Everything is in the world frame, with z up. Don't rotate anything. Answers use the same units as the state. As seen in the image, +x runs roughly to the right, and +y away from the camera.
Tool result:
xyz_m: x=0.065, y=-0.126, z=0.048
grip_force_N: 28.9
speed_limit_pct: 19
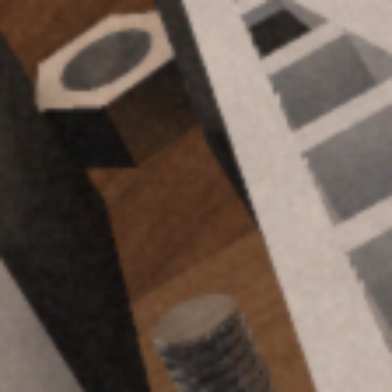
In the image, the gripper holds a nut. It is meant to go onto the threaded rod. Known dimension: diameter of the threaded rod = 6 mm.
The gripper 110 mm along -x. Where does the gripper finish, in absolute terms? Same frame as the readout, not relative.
x=-0.045, y=-0.126, z=0.048

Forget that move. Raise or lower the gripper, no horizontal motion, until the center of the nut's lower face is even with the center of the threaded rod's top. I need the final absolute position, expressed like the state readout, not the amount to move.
x=0.065, y=-0.126, z=0.037
